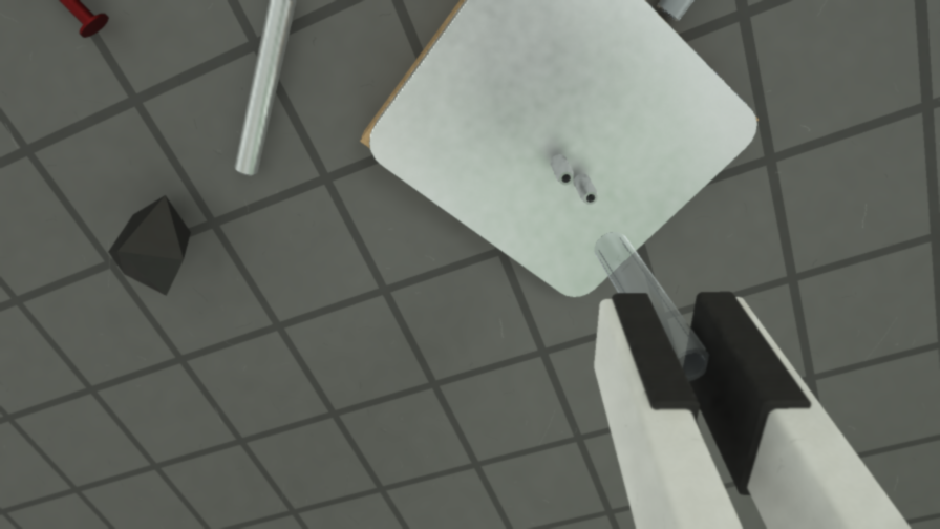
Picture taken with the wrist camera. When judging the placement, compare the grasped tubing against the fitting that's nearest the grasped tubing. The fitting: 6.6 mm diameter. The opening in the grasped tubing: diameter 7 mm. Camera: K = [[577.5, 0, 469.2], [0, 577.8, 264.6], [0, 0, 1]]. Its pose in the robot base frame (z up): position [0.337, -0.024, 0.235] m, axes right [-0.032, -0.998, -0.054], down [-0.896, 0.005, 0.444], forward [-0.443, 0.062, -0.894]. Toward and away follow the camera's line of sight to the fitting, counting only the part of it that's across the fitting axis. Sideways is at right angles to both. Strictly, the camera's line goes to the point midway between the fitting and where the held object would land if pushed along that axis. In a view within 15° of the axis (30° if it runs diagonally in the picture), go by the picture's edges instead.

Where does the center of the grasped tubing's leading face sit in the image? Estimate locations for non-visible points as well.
(610, 246)
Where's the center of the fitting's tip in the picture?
(566, 178)
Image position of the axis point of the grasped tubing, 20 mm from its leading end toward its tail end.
(637, 287)
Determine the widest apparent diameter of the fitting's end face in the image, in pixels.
15
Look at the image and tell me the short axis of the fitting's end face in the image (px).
13
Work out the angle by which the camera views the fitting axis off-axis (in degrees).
25
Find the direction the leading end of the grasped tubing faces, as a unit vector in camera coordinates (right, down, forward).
[-0.14, -0.54, 0.83]
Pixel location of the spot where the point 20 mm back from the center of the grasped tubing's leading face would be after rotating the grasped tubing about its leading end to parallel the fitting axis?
(629, 284)
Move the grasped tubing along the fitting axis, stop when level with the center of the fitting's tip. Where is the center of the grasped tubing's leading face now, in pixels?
(574, 174)
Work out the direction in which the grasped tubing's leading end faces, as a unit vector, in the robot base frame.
[0.12, 0.18, -0.98]
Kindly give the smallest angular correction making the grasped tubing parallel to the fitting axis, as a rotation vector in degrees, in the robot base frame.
[-6, 3, 0]
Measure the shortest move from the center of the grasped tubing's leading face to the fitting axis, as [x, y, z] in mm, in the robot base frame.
[-1.5, 2.8, 0.1]
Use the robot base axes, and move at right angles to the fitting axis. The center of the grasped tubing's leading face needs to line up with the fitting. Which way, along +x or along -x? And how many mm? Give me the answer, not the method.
1.5 mm -x
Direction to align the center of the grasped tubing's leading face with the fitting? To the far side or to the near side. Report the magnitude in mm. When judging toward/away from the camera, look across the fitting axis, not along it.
0.0 mm
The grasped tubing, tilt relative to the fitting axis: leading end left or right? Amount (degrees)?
4° left
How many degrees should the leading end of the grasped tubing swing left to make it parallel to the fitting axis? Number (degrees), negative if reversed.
-4
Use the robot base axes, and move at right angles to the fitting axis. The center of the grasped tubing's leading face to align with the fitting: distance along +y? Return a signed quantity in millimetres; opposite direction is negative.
2.8
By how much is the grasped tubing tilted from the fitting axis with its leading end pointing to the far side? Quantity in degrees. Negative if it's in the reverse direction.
-5
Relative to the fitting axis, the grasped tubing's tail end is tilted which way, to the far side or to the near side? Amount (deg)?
5° to the far side
